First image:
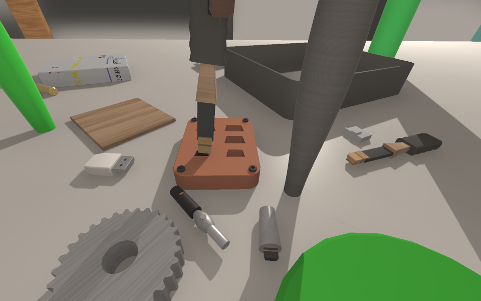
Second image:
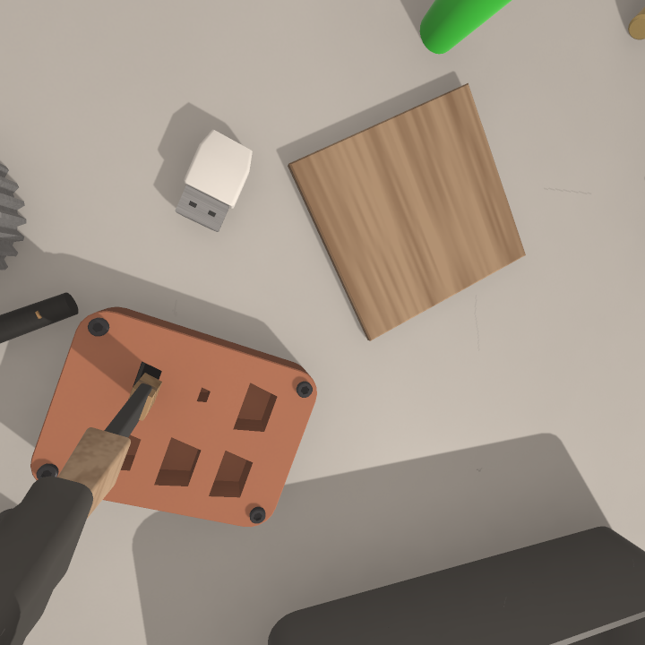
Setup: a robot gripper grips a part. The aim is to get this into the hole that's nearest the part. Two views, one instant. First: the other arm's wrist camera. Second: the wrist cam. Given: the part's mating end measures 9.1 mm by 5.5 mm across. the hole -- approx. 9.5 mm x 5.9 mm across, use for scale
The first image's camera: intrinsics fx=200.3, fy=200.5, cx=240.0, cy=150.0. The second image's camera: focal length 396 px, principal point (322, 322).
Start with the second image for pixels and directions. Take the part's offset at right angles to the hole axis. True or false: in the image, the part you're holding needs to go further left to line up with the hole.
True
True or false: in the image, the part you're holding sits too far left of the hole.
False
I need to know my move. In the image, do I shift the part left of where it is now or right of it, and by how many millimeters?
Left of it, 1 mm
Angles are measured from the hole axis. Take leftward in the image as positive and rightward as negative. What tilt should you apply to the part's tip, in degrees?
5°
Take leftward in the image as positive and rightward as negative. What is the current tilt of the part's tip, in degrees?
-5°
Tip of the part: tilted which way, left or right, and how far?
5° to the right
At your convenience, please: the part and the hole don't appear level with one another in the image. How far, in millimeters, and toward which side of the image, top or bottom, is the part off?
Toward the bottom, 2 mm
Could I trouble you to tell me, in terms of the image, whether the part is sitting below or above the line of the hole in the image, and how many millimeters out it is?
Below, 2 mm
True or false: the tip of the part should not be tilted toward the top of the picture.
True
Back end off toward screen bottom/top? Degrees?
Toward screen bottom, 4°
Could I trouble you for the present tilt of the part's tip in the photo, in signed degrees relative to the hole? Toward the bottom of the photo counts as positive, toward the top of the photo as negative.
-4°
